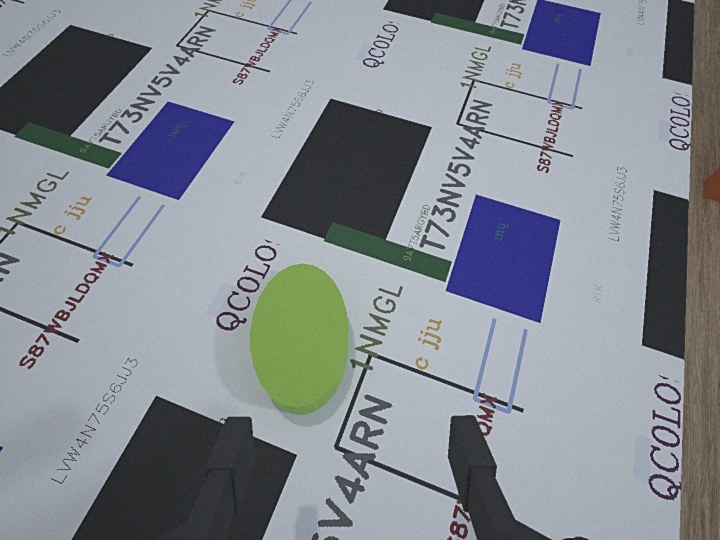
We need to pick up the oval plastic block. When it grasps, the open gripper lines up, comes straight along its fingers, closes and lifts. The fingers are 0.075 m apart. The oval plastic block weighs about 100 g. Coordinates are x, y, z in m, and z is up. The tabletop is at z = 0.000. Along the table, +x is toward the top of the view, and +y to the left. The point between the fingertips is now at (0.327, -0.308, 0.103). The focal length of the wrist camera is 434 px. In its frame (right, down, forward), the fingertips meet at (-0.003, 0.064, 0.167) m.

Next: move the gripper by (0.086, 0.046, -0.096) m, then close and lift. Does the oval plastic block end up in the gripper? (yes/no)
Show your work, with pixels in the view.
Open fingertips: (227, 318) and (339, 318)
Their height above the table: 0.007 m
Way in: a finger hits the oval plastic block at (343, 360).
Answer: no

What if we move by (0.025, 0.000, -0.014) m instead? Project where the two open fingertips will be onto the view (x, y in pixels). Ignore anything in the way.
(266, 381) and (437, 380)

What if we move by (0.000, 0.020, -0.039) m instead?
(228, 448) and (390, 447)
